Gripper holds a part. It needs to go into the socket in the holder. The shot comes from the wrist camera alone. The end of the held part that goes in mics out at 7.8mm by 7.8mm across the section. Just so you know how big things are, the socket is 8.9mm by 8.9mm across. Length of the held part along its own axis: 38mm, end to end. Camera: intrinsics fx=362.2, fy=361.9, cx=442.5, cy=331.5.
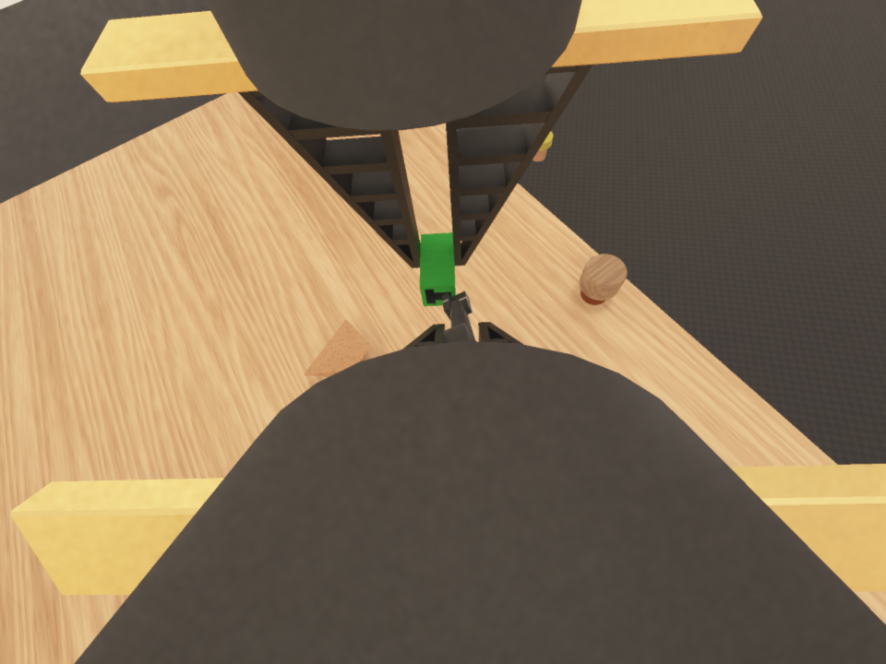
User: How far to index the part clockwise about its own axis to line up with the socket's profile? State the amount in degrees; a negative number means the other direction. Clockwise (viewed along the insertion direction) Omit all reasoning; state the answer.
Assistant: 23
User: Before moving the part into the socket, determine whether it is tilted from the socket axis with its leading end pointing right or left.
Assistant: Left
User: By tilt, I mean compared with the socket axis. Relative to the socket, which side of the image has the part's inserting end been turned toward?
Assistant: Left
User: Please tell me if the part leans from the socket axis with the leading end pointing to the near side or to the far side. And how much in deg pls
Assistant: Far side, 17 degrees
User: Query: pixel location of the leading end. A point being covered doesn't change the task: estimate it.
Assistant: x=456, y=298
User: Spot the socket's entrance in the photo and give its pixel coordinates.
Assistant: x=438, y=296
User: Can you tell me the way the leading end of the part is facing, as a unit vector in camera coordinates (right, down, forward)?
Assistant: [-0.08, -0.69, 0.72]
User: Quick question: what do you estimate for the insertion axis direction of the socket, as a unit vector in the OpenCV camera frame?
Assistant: [-0.01, -0.87, 0.49]
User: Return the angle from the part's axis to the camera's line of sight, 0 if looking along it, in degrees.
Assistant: 39 degrees
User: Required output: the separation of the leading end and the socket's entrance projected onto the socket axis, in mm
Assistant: 1 mm
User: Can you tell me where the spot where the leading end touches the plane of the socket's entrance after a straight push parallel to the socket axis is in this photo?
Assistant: x=456, y=295
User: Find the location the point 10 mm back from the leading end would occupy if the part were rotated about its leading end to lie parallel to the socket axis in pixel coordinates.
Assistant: x=457, y=323
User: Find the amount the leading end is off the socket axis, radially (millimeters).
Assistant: 6 mm
